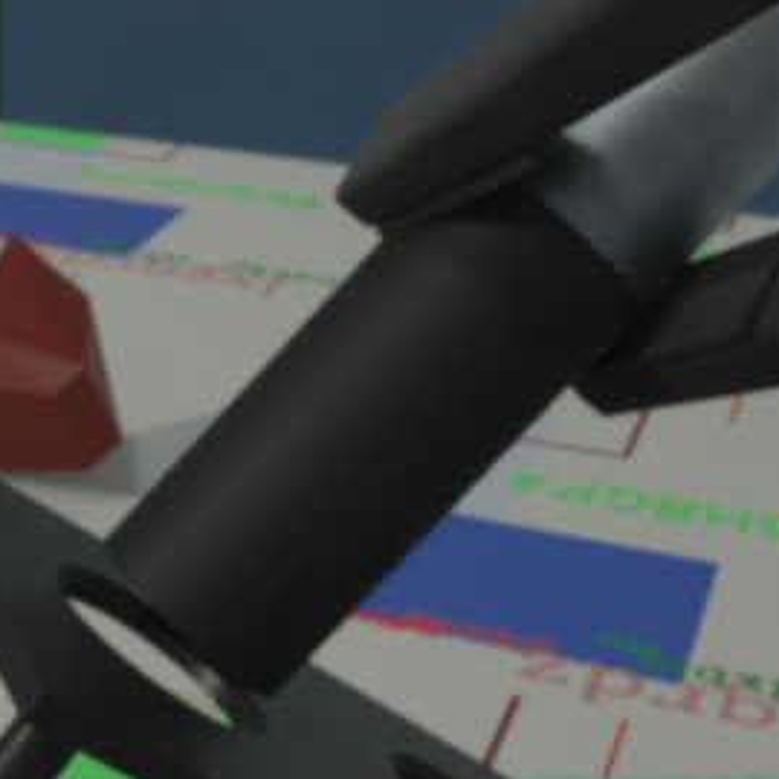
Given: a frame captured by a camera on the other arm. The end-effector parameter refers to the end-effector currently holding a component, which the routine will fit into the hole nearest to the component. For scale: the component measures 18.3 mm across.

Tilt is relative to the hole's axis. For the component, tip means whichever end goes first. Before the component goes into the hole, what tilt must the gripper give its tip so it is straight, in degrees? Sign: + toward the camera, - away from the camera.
-5°
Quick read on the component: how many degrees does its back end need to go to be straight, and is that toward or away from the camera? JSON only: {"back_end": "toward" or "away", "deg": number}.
{"back_end": "toward", "deg": 5}
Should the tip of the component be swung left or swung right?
It should be swung right.
